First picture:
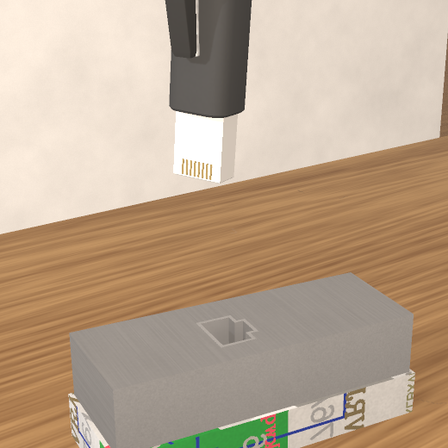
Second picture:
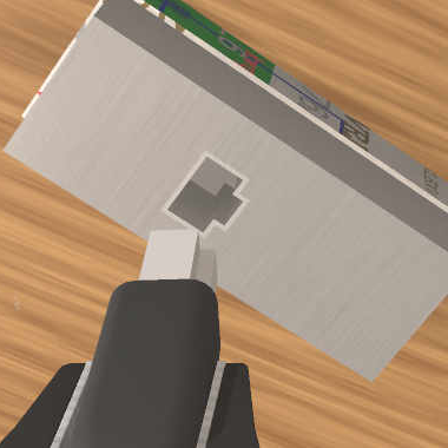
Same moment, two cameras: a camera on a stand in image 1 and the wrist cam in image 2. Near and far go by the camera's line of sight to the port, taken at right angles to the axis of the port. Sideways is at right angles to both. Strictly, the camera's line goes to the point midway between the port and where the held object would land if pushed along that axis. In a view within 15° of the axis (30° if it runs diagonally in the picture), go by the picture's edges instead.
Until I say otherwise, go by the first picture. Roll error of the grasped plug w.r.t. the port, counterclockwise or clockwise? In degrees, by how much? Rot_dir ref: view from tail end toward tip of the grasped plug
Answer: 36.5° counterclockwise
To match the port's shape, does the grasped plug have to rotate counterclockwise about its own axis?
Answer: No
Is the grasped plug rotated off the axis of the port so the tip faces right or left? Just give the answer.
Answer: Left
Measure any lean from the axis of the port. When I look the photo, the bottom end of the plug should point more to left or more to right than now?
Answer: right
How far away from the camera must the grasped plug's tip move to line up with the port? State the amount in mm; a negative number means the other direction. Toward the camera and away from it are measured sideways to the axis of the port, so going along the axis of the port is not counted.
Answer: -4.6
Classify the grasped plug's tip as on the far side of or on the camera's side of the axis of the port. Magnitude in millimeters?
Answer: 4.6 mm to the far side
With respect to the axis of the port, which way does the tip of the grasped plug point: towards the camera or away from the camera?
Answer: Towards
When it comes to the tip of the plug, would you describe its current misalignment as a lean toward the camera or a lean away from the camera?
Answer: Toward
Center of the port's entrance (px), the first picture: [225, 331]
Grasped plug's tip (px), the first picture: [203, 176]
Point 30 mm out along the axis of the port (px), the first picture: [224, 211]
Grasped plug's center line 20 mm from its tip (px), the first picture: [208, 87]
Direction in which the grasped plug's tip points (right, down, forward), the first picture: [-0.11, 0.94, 0.33]
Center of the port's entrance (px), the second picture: [205, 194]
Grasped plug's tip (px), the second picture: [177, 264]
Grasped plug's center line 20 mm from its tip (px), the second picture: [162, 344]
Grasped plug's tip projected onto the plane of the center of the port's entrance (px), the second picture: [213, 161]
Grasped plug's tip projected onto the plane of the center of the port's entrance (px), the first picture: [206, 322]
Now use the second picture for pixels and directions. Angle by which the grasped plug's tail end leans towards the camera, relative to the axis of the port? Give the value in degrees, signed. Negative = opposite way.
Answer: -1.1
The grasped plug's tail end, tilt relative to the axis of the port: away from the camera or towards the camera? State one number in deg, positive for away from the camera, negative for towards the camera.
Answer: +1.1
